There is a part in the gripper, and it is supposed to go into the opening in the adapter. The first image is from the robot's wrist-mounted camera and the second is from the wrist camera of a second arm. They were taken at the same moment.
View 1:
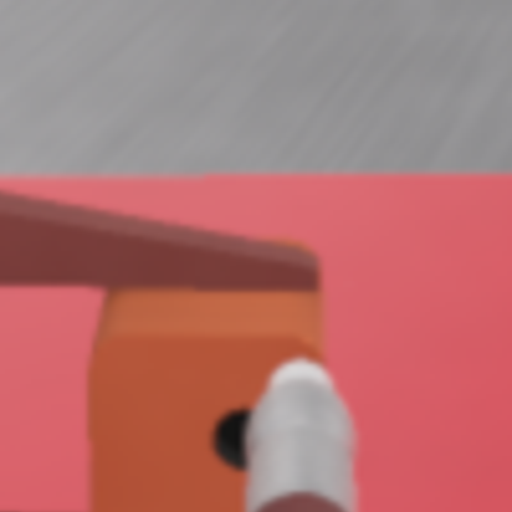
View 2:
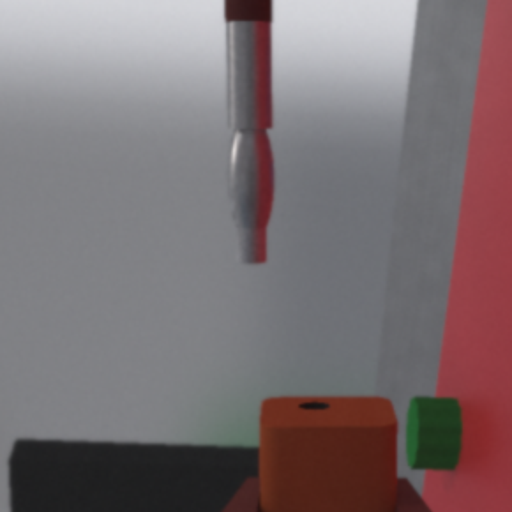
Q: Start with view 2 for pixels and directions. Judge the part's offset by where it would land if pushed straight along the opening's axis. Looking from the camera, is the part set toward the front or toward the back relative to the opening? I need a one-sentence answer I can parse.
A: It is set toward the back.
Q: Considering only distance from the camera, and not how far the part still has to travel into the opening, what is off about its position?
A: It is too far from the camera
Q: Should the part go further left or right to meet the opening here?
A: right
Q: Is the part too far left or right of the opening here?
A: left
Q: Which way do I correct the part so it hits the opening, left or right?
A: right
